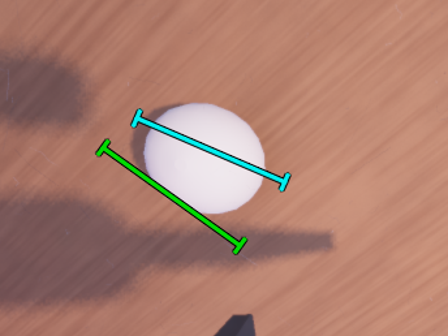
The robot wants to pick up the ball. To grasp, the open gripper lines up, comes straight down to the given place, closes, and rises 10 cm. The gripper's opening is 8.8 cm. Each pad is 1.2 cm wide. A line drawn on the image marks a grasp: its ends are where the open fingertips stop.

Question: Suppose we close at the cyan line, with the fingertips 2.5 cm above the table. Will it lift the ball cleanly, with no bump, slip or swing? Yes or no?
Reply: Yes
